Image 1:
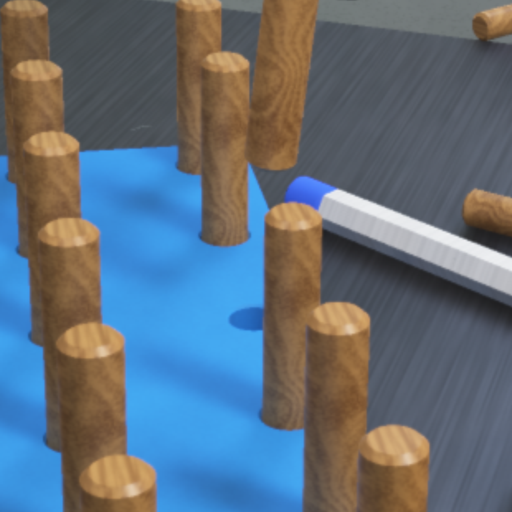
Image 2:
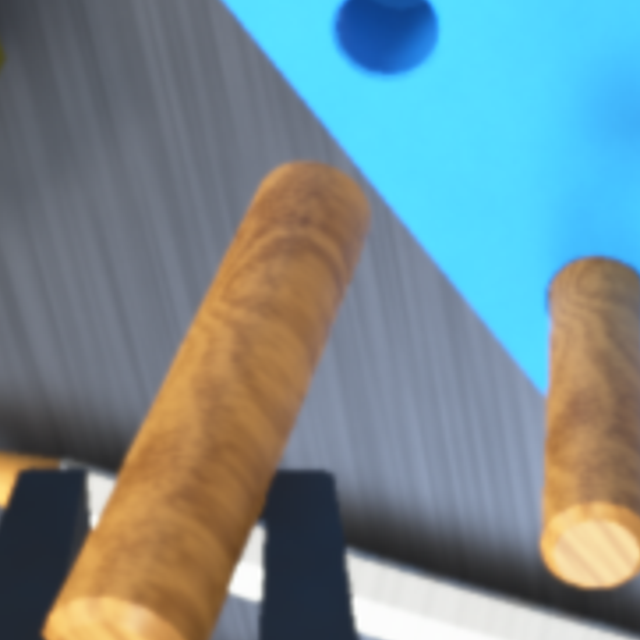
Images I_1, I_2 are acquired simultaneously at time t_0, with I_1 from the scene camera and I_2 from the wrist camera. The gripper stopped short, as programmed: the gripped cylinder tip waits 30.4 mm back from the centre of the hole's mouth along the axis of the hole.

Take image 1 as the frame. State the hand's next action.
Swing the gripped cylinder's tail end 6 deg left and 3 deg away from the camera, pivoting on its tip. Shift the gripped cylinder 0.23 cm left and 0.16 cm away from the camera. Then slide it straight in.
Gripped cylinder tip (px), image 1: (269, 163)
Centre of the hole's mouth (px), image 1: (254, 317)
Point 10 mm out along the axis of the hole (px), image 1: (254, 266)
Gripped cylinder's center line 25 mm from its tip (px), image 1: (287, 27)
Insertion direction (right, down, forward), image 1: [-0.08, 0.91, 0.40]
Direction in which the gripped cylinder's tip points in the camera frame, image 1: [-0.19, 0.89, 0.42]
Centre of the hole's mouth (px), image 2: (387, 30)
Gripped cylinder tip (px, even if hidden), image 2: (316, 206)
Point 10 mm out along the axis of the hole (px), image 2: (377, 84)
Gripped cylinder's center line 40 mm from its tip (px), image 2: (163, 554)
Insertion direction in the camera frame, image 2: [0.10, -0.49, 0.87]
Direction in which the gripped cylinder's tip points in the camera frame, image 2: [0.22, -0.49, 0.85]
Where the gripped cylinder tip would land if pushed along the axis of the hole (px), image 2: (355, 25)
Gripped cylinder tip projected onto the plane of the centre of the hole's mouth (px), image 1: (268, 321)
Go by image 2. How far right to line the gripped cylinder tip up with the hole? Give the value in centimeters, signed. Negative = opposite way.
+0.28
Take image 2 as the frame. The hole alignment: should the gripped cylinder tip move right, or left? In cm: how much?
Right, 0.28 cm
